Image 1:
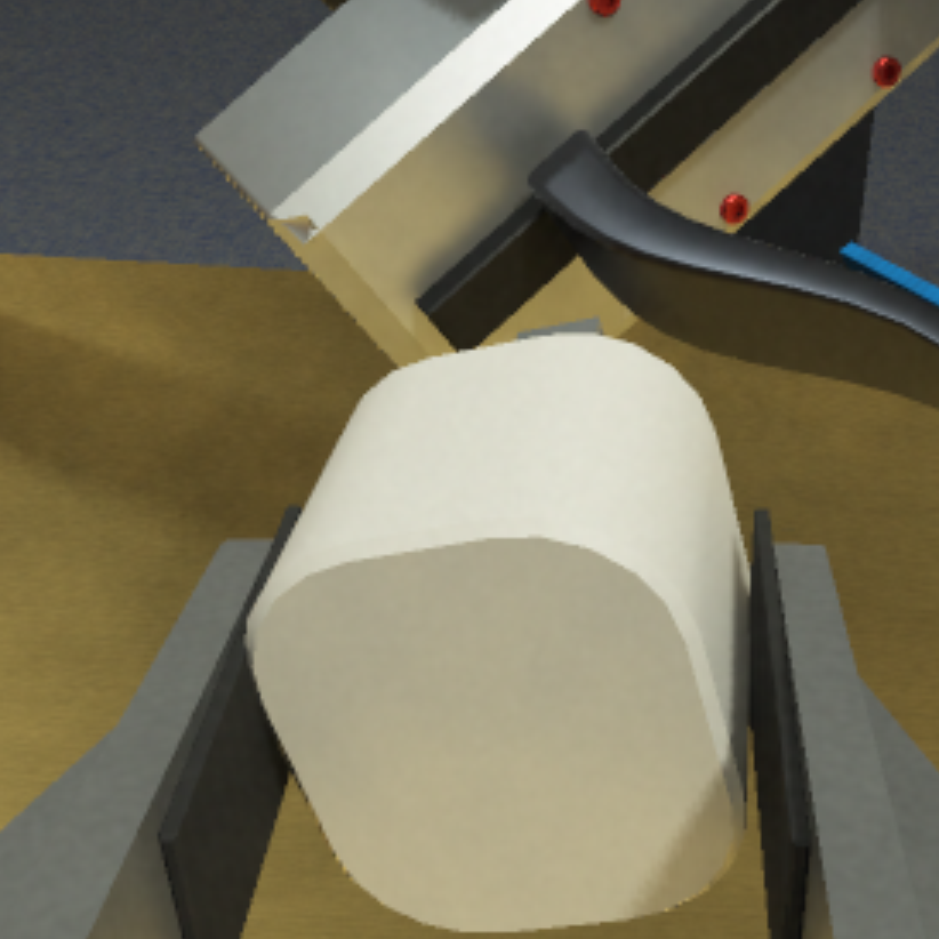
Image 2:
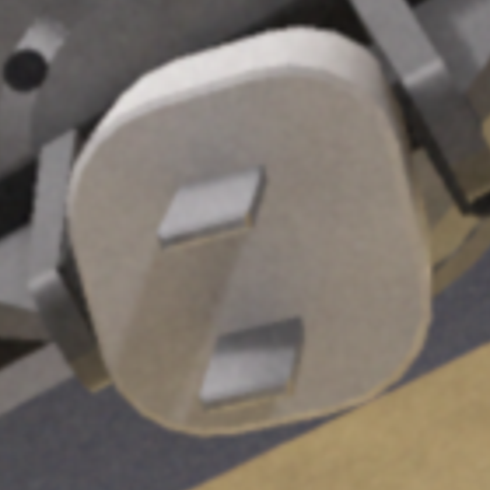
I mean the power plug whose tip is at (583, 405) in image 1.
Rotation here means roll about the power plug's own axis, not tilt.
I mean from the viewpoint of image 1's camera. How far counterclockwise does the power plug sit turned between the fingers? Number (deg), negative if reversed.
14

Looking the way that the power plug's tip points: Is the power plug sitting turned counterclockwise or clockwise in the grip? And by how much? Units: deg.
Counterclockwise, 14 deg

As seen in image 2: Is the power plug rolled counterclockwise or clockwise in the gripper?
Clockwise

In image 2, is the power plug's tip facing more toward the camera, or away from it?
Toward

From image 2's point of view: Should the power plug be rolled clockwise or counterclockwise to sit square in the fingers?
Counterclockwise
